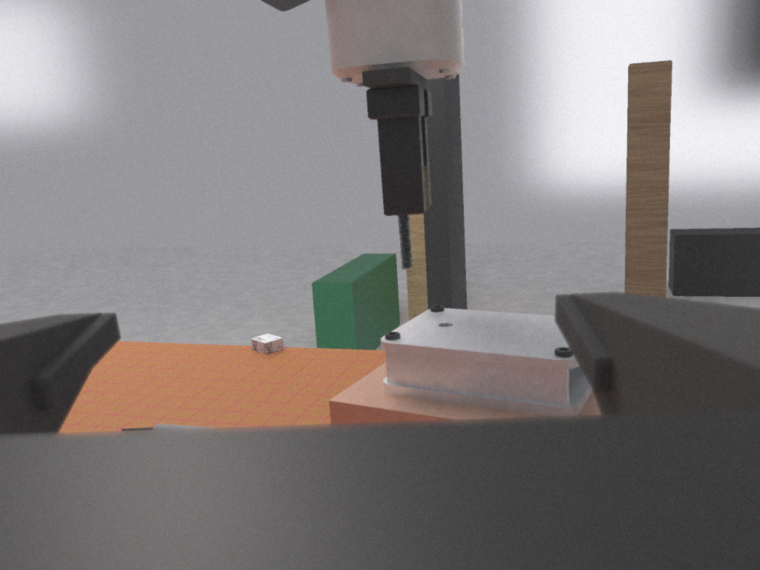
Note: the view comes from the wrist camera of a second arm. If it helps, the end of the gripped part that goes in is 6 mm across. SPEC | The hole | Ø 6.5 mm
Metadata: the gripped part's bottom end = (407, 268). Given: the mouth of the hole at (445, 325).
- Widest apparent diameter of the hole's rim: 15 px
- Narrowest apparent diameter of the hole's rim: 4 px
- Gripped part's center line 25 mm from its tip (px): (403, 217)
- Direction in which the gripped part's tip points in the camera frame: [0.07, 0.98, 0.20]
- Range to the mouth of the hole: 30.3 cm
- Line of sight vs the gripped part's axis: 80°
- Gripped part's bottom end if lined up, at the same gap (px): (443, 281)
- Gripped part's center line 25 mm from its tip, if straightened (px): (404, 217)
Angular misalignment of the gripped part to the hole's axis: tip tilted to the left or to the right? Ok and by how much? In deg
Right, 1°
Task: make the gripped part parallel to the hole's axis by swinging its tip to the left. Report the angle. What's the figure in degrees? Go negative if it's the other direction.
1
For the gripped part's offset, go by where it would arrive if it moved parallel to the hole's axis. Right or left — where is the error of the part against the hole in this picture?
Left
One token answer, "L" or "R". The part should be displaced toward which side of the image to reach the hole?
R
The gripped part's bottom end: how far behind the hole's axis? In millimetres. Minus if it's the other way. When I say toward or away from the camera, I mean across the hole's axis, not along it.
34.9
